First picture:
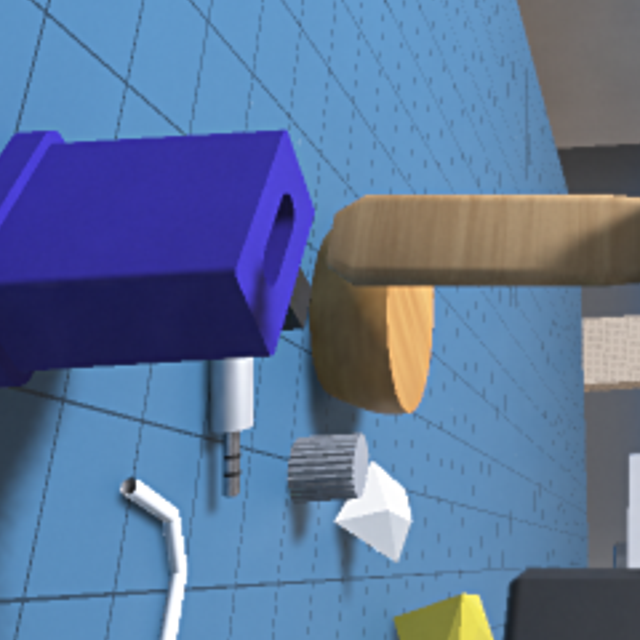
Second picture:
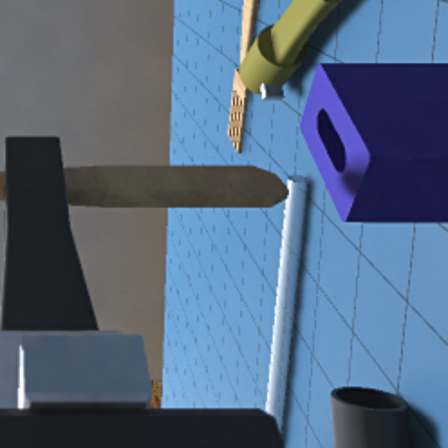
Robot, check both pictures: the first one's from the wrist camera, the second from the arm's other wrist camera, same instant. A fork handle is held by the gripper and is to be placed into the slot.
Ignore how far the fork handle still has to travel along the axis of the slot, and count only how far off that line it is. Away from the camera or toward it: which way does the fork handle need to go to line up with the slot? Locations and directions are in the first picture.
away
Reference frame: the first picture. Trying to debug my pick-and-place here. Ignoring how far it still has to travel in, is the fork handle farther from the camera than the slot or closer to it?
Closer
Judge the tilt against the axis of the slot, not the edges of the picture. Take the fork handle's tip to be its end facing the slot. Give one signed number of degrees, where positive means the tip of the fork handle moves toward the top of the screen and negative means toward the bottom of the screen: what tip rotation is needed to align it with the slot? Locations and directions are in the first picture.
-3
